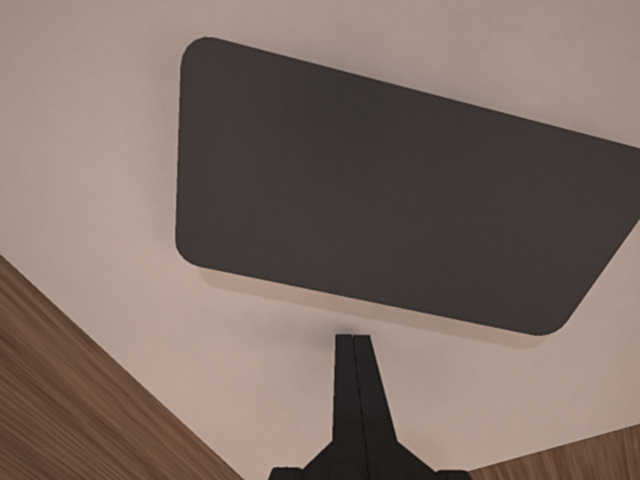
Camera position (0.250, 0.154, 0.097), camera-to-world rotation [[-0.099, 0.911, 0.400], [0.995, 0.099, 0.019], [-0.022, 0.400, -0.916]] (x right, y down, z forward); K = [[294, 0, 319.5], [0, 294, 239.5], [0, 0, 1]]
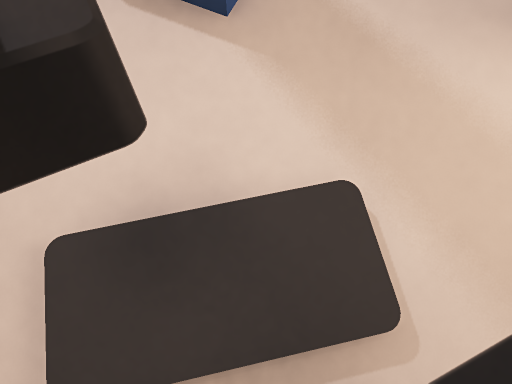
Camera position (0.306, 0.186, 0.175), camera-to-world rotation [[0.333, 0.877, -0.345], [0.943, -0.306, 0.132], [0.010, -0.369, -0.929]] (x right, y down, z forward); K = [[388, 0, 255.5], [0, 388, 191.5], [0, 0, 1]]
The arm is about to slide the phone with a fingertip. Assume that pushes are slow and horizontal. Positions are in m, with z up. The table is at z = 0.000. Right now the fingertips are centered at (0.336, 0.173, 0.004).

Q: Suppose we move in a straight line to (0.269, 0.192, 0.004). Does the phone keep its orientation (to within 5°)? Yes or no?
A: No
